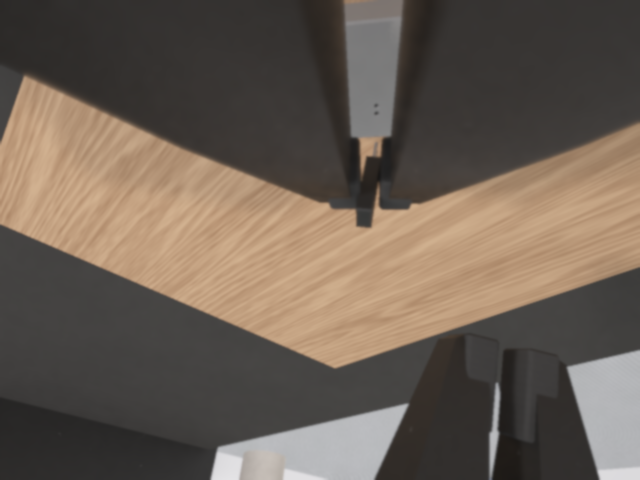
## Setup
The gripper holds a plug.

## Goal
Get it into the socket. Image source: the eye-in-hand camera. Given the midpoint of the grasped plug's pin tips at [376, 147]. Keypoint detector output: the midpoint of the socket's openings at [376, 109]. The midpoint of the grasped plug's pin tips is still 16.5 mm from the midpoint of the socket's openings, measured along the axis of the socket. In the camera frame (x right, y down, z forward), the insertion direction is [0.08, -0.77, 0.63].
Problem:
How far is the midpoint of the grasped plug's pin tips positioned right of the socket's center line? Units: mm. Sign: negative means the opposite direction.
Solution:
0.0
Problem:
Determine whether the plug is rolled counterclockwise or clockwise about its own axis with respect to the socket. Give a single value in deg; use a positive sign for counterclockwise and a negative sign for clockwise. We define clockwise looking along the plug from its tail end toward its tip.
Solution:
-3.6
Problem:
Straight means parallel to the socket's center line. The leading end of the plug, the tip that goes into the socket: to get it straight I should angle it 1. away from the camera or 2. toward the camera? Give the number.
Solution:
2
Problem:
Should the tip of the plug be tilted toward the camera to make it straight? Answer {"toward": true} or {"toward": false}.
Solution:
{"toward": true}
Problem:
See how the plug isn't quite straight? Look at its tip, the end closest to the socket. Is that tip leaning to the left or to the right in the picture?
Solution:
Right
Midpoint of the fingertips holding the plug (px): [369, 189]
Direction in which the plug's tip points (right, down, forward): [0.19, -0.75, 0.63]
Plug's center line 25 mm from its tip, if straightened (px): [376, 219]
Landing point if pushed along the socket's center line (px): [376, 109]
